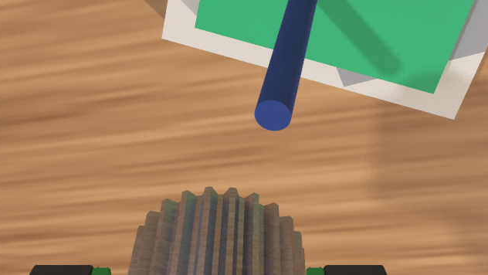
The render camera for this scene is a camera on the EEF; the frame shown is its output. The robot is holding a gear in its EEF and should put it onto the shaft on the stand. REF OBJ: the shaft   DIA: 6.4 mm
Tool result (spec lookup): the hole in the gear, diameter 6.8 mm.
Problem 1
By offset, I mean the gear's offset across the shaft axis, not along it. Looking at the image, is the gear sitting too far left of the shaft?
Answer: Yes
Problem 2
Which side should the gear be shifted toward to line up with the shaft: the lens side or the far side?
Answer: the far side
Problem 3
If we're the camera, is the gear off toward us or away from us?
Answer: toward us
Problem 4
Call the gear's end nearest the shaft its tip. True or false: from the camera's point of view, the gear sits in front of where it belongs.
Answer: True
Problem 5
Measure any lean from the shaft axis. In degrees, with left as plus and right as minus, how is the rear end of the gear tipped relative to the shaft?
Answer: -9°
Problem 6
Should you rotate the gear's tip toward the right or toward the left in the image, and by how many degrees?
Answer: Toward the right, 9°
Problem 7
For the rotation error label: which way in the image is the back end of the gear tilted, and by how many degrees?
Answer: Right, 9°
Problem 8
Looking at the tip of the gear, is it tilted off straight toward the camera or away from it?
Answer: Away
